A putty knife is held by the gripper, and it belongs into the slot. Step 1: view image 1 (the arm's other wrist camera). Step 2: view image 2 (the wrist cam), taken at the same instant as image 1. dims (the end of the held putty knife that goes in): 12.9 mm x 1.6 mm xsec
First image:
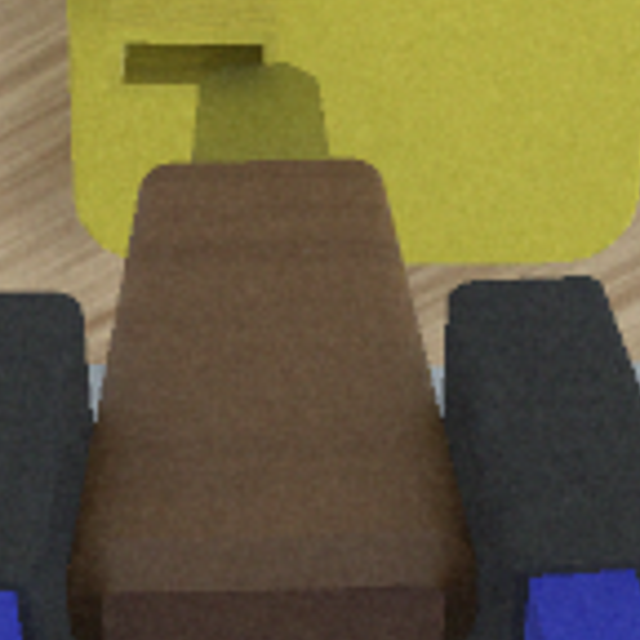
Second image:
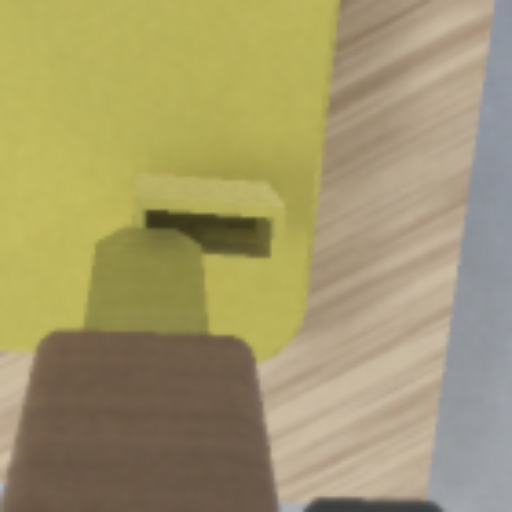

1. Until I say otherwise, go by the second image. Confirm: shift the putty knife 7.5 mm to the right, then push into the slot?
No. Swing the putty knife's back end 9° toward the top of the picture, pivoting on its leading end. Turn it 2° clockwise, as seen from its back end. Then make that move, and push it straight in.
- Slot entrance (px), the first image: (192, 64)
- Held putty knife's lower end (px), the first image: (258, 67)
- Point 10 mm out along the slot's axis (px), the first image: (190, 101)
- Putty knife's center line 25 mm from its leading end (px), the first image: (260, 133)
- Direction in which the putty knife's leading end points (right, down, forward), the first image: [-0.01, -0.19, 0.98]
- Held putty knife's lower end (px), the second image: (149, 230)
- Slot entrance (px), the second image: (207, 234)
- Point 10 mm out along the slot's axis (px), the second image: (210, 245)
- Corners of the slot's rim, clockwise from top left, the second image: (145, 209), (273, 218), (269, 258), (142, 249)
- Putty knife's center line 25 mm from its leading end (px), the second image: (147, 298)
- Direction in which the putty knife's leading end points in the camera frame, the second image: [0.01, -0.42, 0.91]
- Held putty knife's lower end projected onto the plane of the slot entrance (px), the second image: (149, 230)
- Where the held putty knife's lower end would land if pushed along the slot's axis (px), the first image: (258, 64)
